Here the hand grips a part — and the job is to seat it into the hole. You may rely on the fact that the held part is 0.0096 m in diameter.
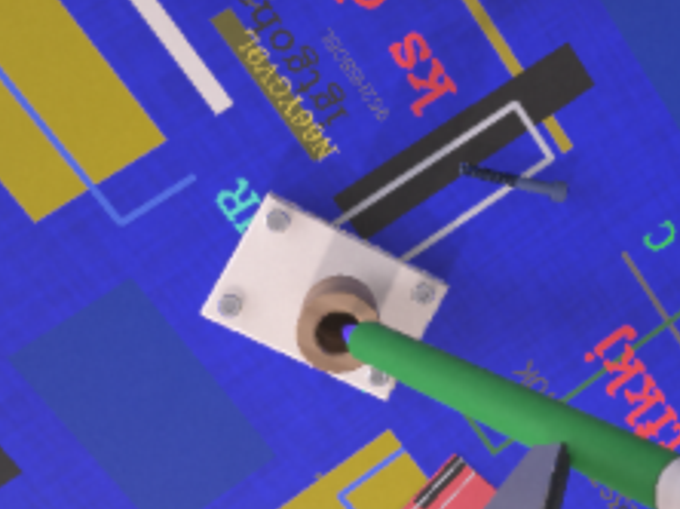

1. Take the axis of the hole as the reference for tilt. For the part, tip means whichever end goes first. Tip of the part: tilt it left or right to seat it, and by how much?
Right by 26°
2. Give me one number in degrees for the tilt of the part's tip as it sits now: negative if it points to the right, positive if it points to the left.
+26°
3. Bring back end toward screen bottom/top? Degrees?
Toward screen top, 5°
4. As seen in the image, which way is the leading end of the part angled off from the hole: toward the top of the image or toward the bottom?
top
